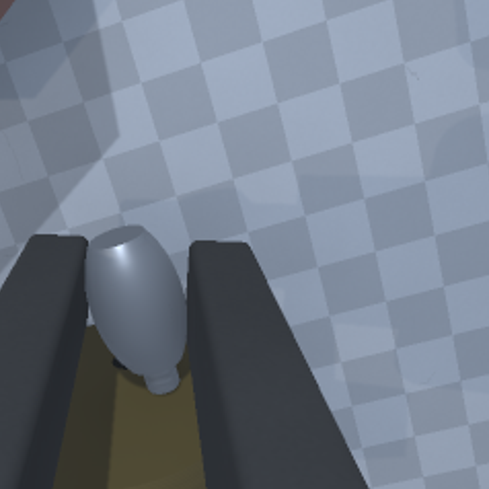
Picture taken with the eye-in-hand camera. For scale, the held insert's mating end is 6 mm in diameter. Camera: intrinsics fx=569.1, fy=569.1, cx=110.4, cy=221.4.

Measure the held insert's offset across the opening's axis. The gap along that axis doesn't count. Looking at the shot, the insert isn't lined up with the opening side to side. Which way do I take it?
Left
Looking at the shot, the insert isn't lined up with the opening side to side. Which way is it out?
Right
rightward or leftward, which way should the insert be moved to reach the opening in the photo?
leftward
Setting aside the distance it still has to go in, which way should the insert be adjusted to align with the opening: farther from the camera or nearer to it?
Farther
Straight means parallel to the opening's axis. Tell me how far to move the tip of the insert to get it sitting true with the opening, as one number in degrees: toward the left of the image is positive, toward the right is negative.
11°
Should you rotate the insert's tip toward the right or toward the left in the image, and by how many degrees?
Toward the left, 11°
